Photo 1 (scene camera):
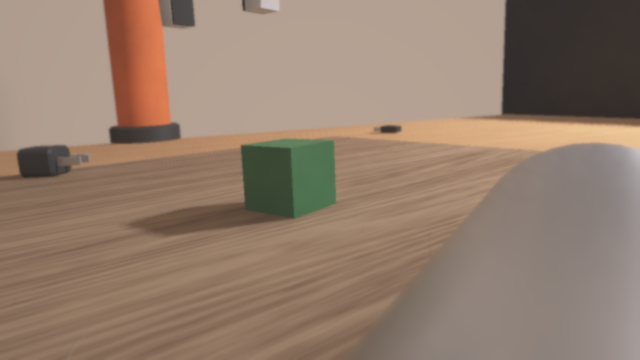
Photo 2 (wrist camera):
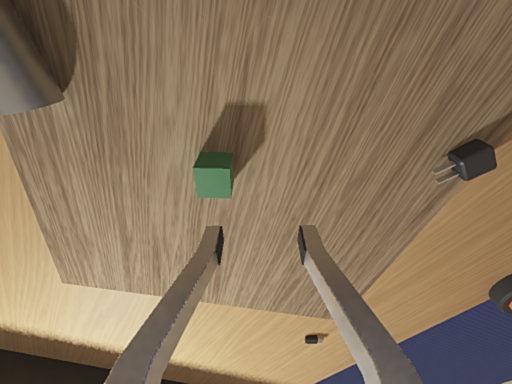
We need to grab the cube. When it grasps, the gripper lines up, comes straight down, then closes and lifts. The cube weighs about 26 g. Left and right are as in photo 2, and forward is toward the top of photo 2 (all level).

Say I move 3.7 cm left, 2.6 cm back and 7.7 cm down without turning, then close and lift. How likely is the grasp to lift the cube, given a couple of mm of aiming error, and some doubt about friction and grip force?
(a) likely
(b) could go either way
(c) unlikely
c

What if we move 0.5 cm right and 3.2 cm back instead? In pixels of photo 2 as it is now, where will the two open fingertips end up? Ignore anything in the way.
(234, 264) and (300, 263)

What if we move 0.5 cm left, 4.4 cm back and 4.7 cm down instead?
(228, 230) and (281, 229)

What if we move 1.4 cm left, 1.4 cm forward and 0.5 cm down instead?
(200, 212) and (276, 211)

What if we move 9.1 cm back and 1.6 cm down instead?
(233, 289) and (285, 289)

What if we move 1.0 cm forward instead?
(222, 222) and (299, 222)

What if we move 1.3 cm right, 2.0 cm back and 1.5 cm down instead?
(245, 237) and (310, 237)

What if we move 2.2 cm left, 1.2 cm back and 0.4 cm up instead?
(191, 249) and (264, 249)
